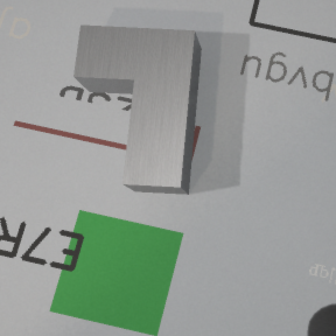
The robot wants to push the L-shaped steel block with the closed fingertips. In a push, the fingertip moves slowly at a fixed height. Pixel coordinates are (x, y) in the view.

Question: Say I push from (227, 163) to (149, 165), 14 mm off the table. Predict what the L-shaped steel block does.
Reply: It slides, and turns clockwise by about 30° (seen from above).
